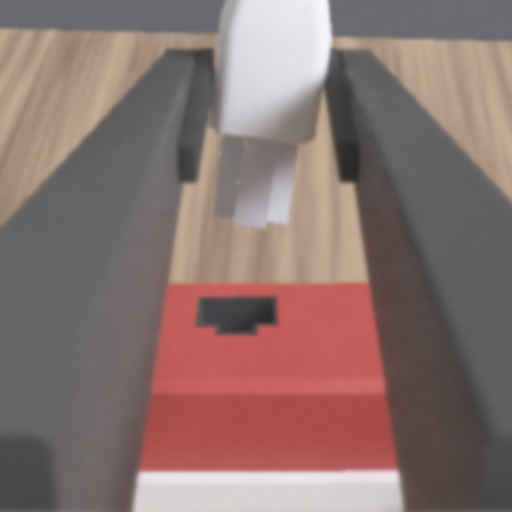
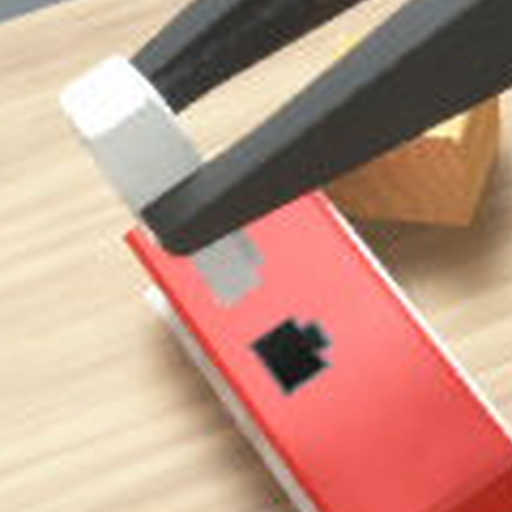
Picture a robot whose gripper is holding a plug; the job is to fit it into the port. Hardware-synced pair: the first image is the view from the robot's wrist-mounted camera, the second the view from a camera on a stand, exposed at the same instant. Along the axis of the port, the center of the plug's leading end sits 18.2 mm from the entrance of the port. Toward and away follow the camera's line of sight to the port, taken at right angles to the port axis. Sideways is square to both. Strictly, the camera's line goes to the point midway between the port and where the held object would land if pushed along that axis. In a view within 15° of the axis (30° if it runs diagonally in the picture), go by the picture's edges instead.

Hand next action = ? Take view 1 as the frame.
Tilt the plug's back end 7° to the left, pivoting on its leading end. Shift the plug 2.3 mm to the left and 0.8 mm nearer to the camera. Then push it straight in.
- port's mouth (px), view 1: (237, 311)
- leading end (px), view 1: (250, 210)
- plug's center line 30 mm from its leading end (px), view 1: (274, 32)
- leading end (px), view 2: (228, 276)
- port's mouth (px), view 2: (288, 355)
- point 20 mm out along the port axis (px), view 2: (235, 274)
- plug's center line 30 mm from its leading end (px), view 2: (129, 132)
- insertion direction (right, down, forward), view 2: [0.31, 0.58, 0.75]
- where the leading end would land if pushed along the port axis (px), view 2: (277, 349)
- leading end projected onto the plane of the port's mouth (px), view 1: (250, 308)
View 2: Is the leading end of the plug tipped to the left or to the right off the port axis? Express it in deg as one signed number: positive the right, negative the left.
1
